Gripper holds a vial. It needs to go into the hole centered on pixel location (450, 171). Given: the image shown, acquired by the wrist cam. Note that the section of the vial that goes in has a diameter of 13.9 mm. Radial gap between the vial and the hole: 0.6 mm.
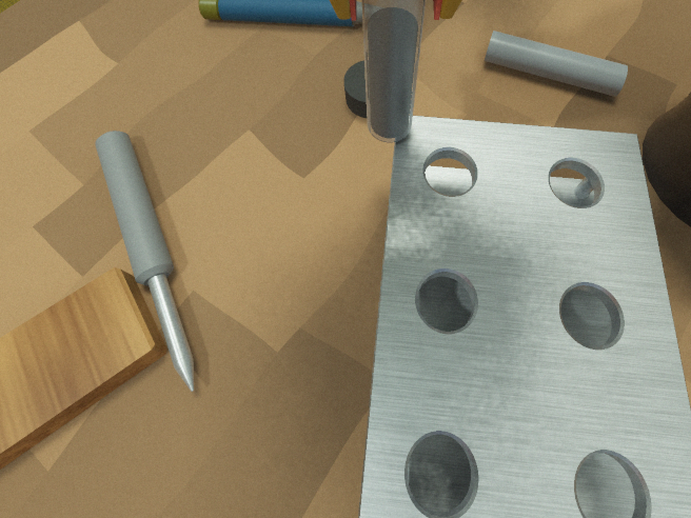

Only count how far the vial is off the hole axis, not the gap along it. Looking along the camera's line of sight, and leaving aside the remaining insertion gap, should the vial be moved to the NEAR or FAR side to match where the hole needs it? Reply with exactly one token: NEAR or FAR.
NEAR
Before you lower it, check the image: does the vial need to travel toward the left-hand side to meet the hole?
No
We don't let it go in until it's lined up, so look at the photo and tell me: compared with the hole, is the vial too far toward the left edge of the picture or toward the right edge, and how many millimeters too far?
Toward the left edge, 20.4 mm
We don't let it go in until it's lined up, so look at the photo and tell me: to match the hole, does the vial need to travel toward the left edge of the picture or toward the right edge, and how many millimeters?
Toward the right edge, 20.4 mm
